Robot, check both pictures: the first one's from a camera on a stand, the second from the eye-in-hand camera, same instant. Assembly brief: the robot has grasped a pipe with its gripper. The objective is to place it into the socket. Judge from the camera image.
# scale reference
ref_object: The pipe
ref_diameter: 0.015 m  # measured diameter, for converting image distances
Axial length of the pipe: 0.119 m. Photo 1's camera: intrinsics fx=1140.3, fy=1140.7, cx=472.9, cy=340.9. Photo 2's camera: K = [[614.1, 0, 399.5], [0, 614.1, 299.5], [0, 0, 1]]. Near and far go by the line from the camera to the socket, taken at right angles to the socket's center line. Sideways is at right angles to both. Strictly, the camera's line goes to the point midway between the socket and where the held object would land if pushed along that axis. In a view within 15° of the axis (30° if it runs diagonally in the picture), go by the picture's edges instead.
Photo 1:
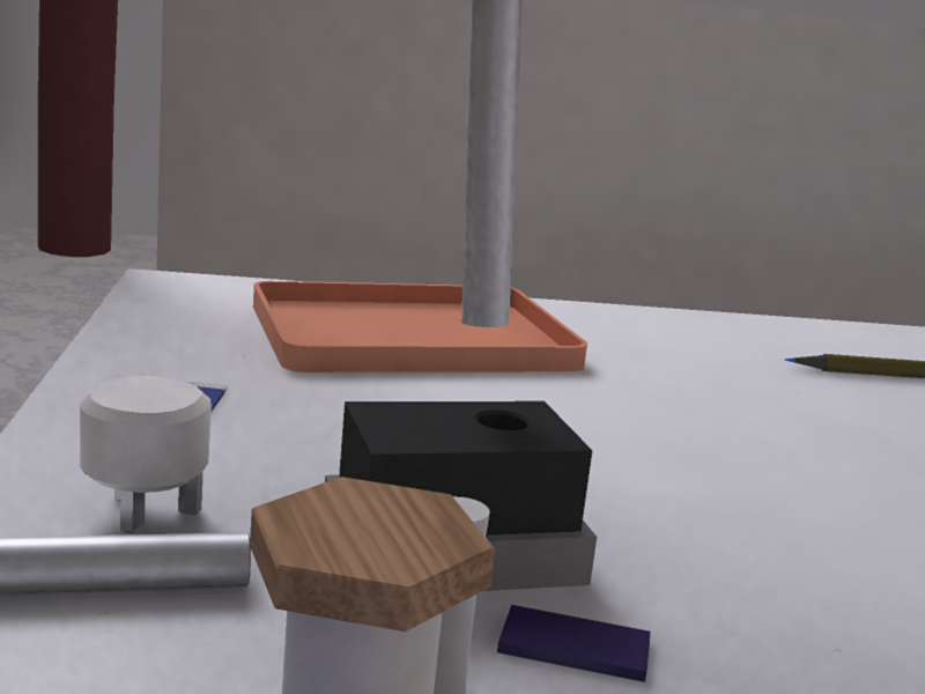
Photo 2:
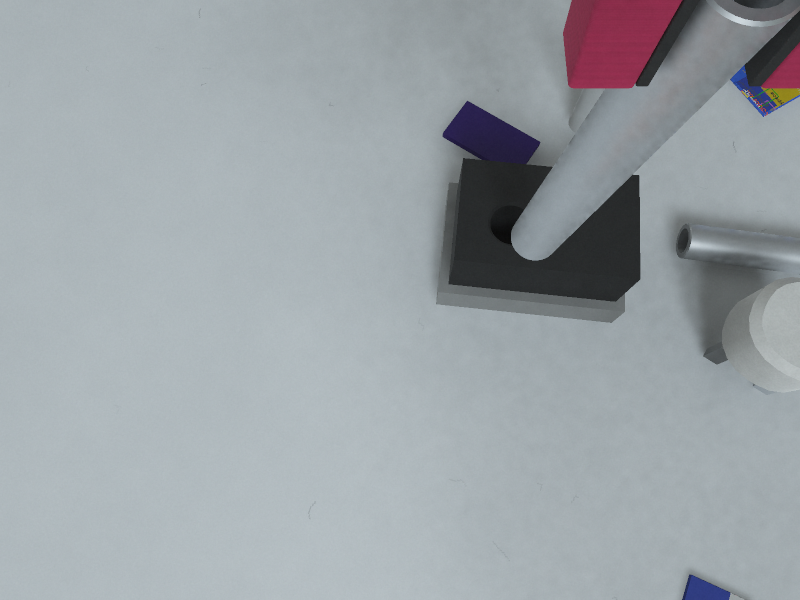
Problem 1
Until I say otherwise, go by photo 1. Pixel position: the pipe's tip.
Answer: (485, 323)
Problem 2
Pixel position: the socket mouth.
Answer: (502, 419)
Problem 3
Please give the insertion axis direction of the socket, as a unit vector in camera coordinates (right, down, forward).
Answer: [-0.10, 0.95, 0.28]
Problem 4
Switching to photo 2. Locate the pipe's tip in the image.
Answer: (534, 237)
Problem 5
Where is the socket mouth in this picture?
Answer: (512, 223)
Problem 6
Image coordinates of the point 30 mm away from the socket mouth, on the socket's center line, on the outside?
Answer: (528, 183)
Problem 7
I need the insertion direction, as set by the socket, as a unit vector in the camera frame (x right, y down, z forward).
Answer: [0.00, 0.31, 0.95]
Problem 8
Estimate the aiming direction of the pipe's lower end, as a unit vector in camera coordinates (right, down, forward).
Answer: [-0.02, 0.18, 0.98]
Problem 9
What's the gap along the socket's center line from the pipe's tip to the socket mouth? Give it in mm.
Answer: 26.2 mm
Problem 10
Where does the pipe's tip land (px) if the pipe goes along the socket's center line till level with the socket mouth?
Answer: (519, 267)
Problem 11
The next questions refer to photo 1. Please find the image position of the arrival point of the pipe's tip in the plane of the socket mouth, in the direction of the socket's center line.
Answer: (476, 401)
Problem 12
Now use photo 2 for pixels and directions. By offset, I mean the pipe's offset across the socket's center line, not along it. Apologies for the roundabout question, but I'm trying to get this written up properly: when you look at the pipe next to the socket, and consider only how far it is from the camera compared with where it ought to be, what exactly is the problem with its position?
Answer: It's too close to the camera
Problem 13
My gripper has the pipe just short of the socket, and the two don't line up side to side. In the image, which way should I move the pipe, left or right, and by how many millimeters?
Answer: Left, 8.8 mm
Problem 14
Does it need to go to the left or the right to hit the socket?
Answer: left
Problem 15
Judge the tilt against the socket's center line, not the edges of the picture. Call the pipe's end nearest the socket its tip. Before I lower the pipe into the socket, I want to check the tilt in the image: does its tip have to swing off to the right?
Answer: Yes
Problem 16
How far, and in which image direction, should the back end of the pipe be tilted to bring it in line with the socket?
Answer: 4° to the left
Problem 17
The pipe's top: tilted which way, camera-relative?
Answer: Toward the camera.
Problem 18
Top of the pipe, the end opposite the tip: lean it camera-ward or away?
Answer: Away
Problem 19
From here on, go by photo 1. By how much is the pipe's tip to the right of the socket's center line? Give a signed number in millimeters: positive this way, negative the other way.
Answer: -8.8
